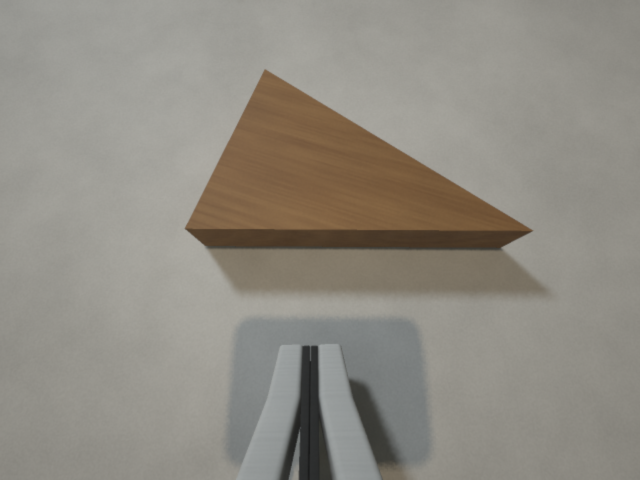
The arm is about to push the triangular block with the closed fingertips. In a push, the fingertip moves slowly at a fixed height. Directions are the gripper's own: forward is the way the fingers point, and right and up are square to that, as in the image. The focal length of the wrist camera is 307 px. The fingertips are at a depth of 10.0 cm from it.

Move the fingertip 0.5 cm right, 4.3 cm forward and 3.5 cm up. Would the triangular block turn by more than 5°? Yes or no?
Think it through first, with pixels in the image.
The push goes from (310, 356) to (322, 202).
In the image, it goes mostly up.
The center of mass is at (323, 182).
The push's line passes through the center of mass.
Pushing up, through the center of mass, slides it with almost no turn.
Answer: No

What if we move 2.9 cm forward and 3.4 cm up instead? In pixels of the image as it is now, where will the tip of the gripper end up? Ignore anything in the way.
(309, 223)
